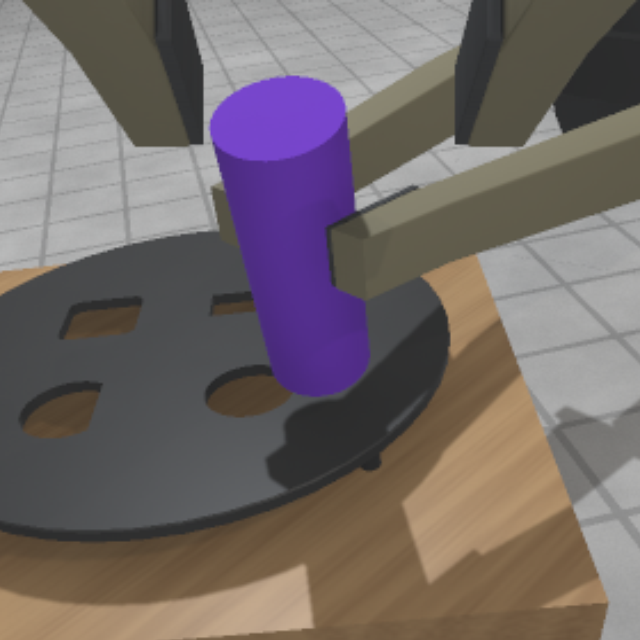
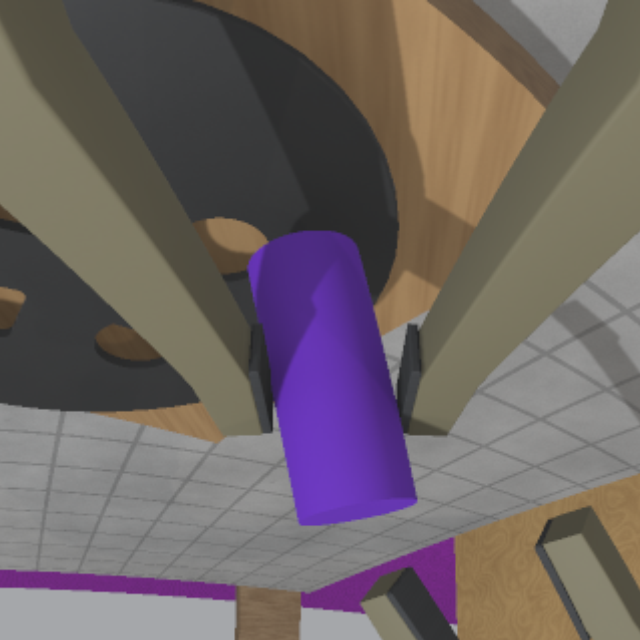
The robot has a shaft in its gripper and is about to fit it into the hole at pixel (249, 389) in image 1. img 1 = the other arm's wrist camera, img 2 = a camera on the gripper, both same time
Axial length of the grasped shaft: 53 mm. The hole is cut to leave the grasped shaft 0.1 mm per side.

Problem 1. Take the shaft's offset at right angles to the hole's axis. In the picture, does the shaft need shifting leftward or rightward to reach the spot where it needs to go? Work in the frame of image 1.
It needs shifting leftward.

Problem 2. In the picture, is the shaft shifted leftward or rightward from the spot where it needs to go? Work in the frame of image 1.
It's shifted rightward.

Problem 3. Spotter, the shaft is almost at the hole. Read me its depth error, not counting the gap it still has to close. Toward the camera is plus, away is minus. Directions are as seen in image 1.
+11 mm

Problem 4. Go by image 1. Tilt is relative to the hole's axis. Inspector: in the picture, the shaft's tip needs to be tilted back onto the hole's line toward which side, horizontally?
Left

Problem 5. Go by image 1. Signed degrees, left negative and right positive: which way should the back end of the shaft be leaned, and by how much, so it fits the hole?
+3.2°

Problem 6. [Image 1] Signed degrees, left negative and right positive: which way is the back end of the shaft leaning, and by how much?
-3.2°

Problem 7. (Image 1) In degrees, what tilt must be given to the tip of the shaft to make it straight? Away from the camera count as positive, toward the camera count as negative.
-15.8°

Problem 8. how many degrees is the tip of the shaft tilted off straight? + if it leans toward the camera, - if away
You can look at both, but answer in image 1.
-15.8°

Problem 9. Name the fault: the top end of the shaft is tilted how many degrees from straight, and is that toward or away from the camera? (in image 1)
15.8 degrees toward the camera
